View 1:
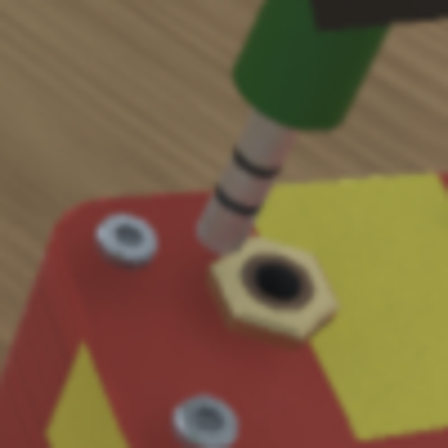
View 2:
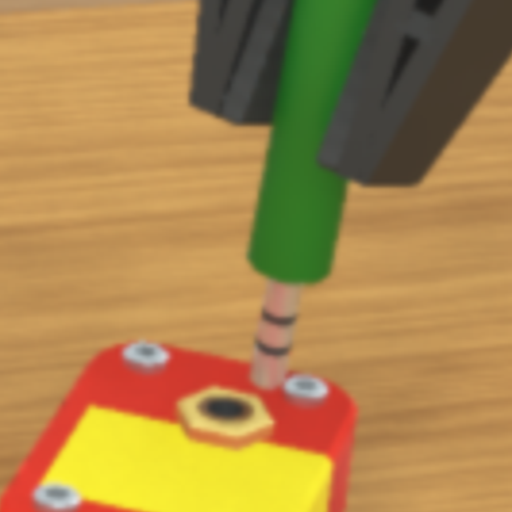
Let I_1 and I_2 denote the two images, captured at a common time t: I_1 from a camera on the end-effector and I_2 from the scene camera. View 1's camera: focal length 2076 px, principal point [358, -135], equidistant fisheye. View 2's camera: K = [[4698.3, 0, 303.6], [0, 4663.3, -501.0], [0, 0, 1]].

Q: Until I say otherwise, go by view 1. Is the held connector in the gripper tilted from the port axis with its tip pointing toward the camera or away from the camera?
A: Toward
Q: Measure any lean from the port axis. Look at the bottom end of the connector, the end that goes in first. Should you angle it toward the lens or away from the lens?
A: away
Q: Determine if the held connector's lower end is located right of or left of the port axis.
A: Left
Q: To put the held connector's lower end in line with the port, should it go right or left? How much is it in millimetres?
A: 5.0 mm right
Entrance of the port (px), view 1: [277, 282]
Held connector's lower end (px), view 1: [217, 242]
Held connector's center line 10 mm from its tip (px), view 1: [268, 136]
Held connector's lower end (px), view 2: [265, 381]
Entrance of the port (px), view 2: [225, 409]
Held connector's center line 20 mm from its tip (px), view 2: [299, 208]
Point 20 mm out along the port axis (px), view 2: [246, 222]
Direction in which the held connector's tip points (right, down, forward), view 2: [-0.16, 0.91, 0.39]
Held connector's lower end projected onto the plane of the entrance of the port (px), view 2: [264, 396]
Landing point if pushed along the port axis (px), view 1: [211, 256]
